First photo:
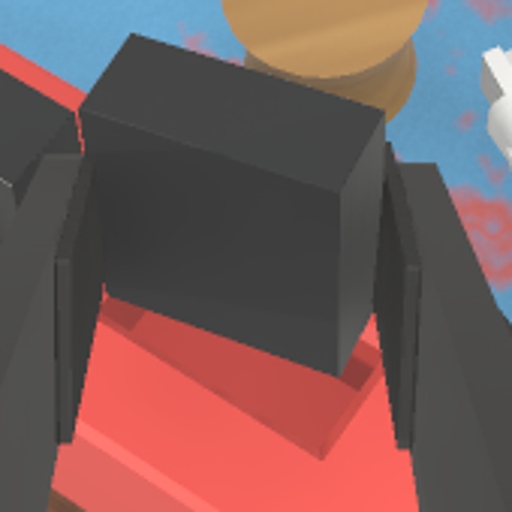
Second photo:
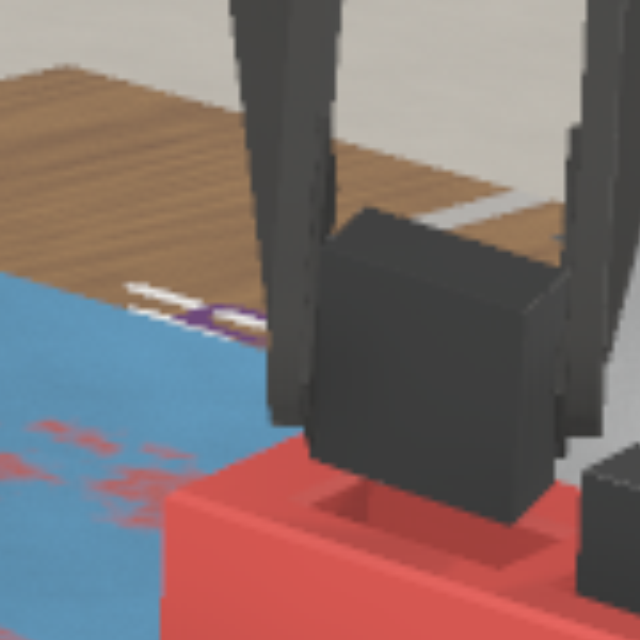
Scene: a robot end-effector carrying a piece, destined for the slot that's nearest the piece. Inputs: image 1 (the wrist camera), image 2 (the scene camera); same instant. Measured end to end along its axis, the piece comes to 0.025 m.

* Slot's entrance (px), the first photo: (239, 326)
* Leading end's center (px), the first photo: (242, 297)
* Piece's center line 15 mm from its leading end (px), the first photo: (236, 190)
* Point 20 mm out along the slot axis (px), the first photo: (237, 222)
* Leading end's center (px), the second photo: (431, 472)
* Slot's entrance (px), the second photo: (433, 514)
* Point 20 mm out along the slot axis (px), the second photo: (440, 328)
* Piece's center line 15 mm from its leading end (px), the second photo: (439, 344)
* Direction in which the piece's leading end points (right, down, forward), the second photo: [-0.06, 0.87, 0.49]
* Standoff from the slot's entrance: 5 mm
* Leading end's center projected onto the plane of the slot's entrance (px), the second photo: (429, 516)
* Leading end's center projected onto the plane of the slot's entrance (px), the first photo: (243, 321)
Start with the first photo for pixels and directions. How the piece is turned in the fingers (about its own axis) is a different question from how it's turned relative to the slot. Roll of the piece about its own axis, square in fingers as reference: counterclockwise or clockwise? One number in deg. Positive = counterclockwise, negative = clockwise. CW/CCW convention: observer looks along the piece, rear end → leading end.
-24
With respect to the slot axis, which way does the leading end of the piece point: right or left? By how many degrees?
Right, 1°
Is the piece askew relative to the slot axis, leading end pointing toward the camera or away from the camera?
Toward
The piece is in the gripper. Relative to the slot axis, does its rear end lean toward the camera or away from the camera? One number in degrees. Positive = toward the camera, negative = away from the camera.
-11
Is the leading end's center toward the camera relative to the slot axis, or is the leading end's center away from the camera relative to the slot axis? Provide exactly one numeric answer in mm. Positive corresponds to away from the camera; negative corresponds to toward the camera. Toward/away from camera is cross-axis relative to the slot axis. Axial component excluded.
+1
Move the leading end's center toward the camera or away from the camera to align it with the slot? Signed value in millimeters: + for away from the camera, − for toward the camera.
-1
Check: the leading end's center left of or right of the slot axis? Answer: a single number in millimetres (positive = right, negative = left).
0
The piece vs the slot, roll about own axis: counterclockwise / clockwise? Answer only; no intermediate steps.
Counterclockwise
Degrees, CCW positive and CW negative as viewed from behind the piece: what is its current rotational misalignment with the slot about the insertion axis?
10°
